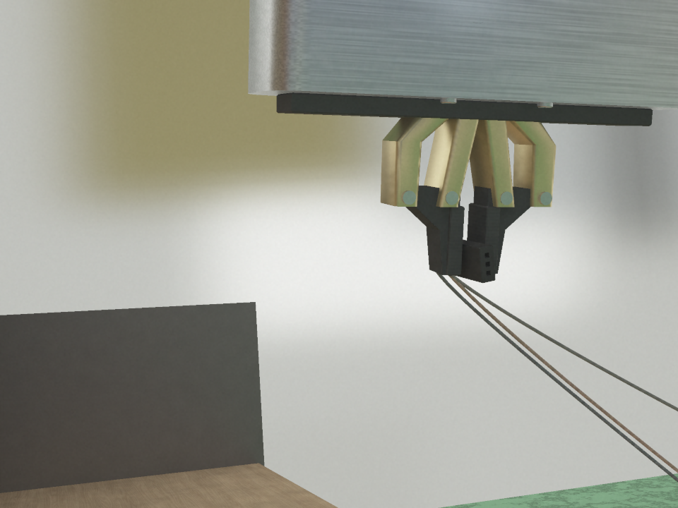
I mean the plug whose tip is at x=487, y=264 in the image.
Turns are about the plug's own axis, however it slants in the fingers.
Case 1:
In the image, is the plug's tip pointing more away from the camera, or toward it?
toward
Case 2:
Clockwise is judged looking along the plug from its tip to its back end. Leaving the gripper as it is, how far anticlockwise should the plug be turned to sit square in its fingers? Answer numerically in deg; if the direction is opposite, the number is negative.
-8
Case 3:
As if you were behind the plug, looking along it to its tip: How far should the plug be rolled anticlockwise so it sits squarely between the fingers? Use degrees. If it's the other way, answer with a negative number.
8
